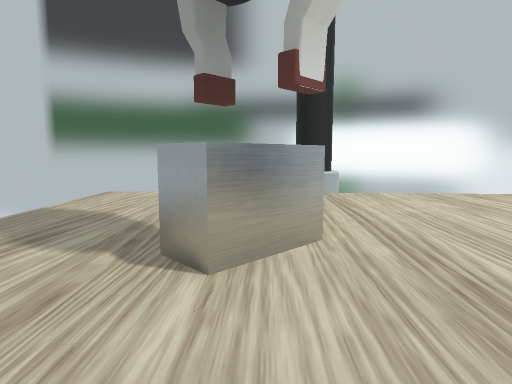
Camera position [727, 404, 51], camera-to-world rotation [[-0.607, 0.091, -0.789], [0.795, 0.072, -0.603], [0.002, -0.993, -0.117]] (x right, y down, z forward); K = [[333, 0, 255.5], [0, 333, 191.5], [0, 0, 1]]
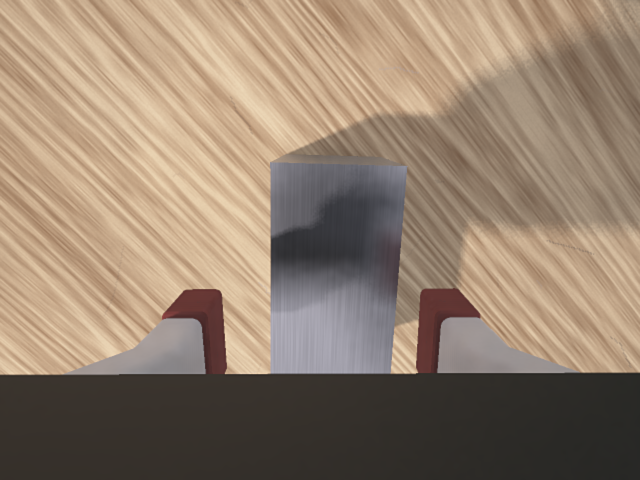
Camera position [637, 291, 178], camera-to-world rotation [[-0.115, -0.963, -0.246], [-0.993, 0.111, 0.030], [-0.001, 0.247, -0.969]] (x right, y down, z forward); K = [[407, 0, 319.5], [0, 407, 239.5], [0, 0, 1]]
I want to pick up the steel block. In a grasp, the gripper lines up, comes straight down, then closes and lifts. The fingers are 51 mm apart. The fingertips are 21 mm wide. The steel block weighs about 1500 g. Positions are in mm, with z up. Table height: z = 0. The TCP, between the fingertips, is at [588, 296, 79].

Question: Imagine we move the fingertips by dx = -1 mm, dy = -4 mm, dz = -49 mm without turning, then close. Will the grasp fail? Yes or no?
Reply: No

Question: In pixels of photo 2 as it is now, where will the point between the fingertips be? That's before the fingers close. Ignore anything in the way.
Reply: [331, 273]

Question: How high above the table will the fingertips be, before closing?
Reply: 30 mm
